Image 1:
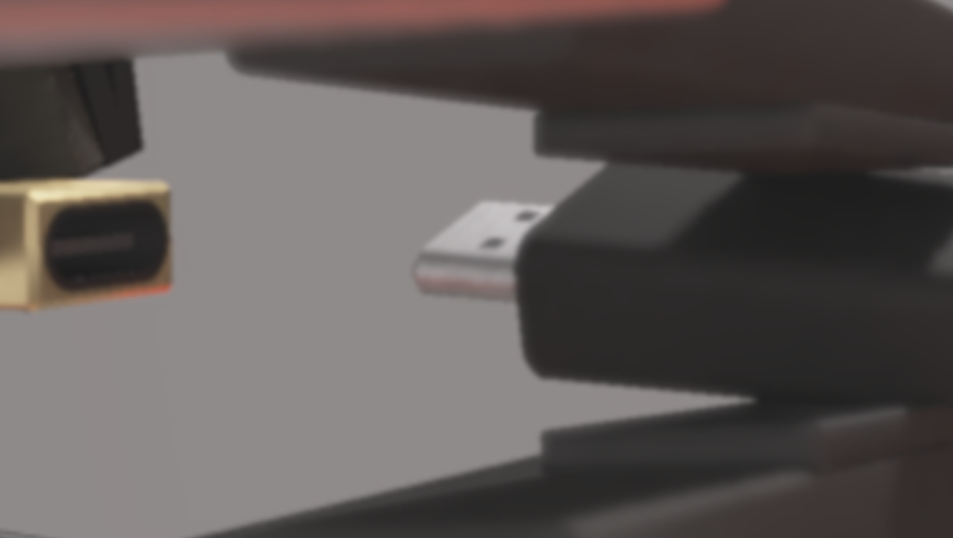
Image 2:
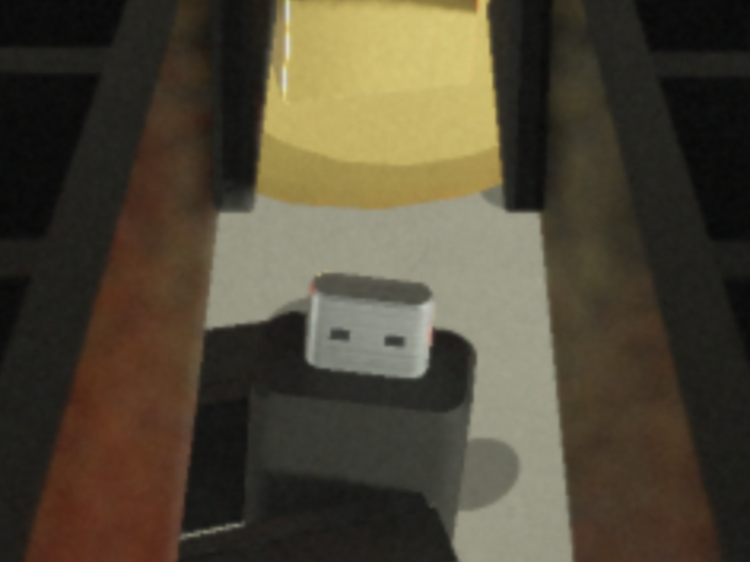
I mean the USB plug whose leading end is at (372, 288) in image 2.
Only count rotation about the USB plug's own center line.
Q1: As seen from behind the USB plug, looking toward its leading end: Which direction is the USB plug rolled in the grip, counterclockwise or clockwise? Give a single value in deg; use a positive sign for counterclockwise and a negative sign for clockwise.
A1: 23
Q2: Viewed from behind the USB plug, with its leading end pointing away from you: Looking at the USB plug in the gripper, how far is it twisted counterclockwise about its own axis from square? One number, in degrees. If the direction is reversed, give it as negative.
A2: 23
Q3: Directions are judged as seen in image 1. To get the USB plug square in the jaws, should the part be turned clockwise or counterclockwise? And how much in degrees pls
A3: 23° clockwise
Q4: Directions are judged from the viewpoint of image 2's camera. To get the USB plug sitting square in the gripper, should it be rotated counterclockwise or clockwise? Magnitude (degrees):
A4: 23° counterclockwise
